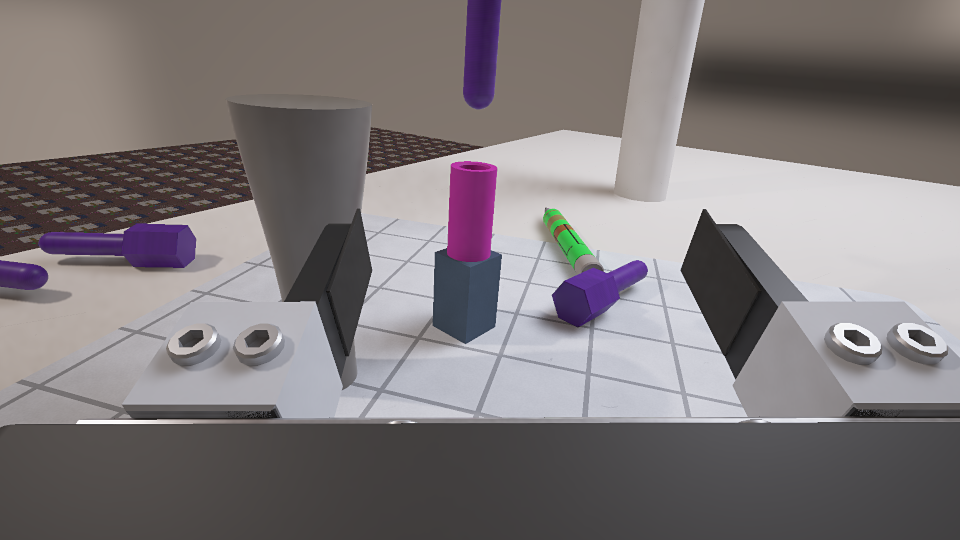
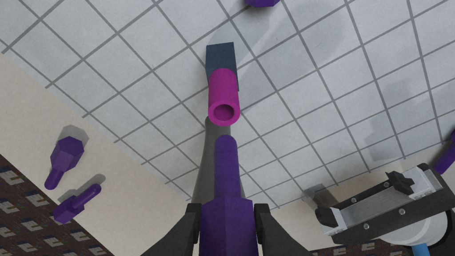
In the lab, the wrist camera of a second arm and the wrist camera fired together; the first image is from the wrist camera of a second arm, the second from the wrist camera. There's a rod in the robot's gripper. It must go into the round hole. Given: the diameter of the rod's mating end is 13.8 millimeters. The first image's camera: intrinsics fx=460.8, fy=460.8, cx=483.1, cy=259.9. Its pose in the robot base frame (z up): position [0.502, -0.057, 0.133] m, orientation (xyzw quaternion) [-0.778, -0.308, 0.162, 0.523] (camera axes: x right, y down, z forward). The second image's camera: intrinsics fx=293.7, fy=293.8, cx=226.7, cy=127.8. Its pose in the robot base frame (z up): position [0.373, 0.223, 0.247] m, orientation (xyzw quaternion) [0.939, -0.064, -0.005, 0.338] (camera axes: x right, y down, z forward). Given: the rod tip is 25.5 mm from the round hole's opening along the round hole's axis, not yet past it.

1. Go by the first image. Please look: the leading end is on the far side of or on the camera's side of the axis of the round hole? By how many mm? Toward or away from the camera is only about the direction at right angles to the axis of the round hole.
0 mm
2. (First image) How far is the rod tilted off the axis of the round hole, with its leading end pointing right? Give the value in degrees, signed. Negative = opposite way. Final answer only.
0
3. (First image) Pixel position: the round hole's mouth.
[474, 166]
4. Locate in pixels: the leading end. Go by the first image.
[477, 109]
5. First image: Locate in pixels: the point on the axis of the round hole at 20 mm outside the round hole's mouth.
[476, 121]
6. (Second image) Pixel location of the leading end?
[225, 138]
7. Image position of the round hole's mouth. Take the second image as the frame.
[224, 113]
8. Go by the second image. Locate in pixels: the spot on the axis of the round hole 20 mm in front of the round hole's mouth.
[224, 132]
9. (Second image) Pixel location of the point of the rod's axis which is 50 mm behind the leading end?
[228, 207]
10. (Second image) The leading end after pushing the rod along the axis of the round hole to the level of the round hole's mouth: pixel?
[224, 113]
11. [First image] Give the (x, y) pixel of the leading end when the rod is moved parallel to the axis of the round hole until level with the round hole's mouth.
[474, 166]
